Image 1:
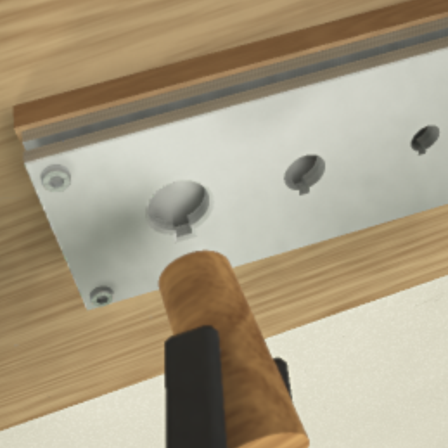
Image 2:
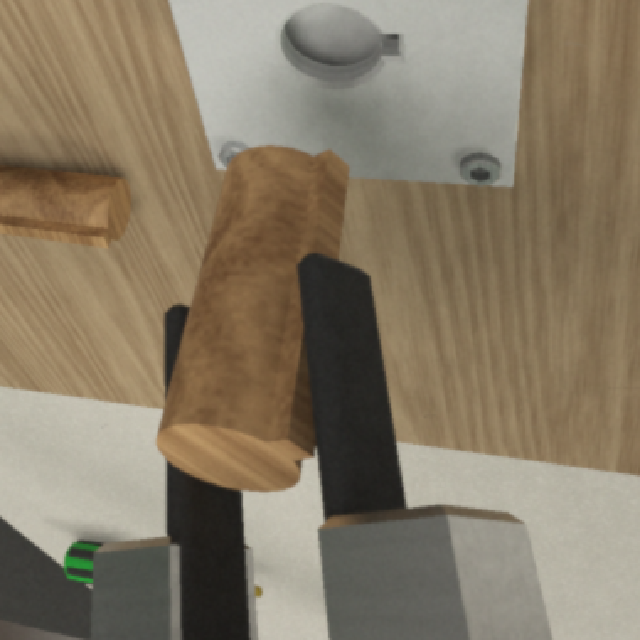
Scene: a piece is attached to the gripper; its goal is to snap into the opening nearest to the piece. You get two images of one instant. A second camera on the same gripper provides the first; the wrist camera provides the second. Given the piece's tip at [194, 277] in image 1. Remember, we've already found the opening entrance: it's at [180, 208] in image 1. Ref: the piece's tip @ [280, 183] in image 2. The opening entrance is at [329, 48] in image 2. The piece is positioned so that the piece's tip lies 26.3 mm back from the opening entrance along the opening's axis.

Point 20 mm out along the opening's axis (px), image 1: [202, 263]
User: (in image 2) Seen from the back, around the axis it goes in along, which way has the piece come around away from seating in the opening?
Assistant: Counterclockwise
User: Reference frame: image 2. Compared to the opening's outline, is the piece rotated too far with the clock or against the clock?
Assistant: against
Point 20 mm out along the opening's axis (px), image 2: [311, 137]
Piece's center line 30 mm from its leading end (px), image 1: [242, 404]
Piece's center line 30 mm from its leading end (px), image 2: [242, 377]
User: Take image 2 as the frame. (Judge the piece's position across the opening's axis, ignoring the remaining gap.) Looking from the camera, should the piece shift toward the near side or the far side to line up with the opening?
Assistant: Near side
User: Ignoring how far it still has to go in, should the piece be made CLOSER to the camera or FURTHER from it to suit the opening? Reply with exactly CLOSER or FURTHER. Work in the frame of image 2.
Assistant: CLOSER
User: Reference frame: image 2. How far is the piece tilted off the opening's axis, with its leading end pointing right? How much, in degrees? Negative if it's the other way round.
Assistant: -1.2
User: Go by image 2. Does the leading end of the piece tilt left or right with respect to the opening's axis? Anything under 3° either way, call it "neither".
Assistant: neither
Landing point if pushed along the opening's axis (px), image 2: [308, 62]
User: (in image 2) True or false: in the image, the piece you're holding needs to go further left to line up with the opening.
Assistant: False
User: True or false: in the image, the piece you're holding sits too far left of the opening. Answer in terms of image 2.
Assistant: True
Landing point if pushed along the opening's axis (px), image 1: [166, 200]
